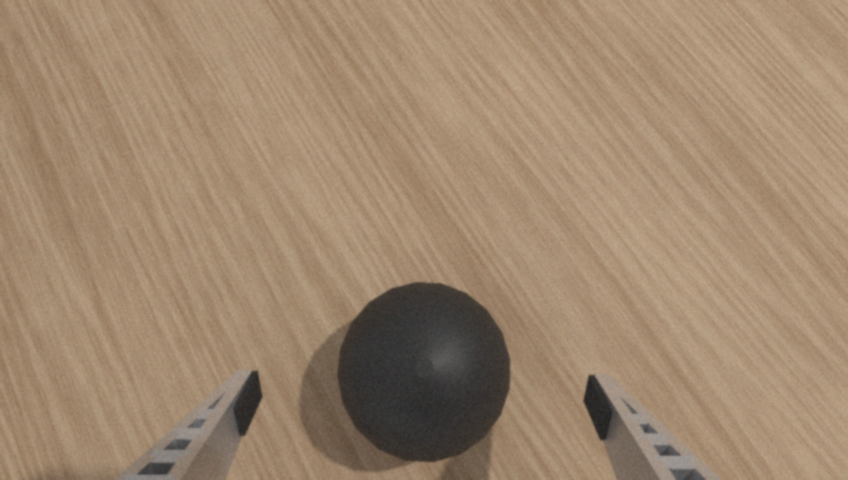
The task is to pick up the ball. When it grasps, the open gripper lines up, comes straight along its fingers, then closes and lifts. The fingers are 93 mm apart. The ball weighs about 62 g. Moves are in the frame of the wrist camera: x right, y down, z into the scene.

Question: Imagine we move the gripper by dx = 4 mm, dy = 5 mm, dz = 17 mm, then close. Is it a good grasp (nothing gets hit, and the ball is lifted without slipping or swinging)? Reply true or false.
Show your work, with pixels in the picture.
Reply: Open fingertips: [291, 382] and [578, 385]
Their height above the table: 35 mm
Way in: clear.
The fingers overlap it by 21 mm from their tips.
Width at the pads: 55 mm
Once gripped, the pads press on it about 15° from head-on.
Weight: about 62 g
Center of mass: [424, 367]
The pads can hold that.
Answer: true

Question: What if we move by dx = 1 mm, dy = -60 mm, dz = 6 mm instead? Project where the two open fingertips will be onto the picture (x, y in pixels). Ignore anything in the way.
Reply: [272, 177] and [581, 180]

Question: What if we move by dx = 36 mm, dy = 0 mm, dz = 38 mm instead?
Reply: [394, 350] and [645, 353]

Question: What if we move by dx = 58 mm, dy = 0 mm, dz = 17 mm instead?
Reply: [459, 366] and [745, 369]

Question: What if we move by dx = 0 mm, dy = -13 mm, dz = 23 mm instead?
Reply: [285, 323] and [560, 326]

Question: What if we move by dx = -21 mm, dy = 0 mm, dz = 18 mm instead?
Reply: [218, 366] and [502, 369]

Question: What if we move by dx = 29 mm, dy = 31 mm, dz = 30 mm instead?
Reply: [372, 442] and [635, 445]
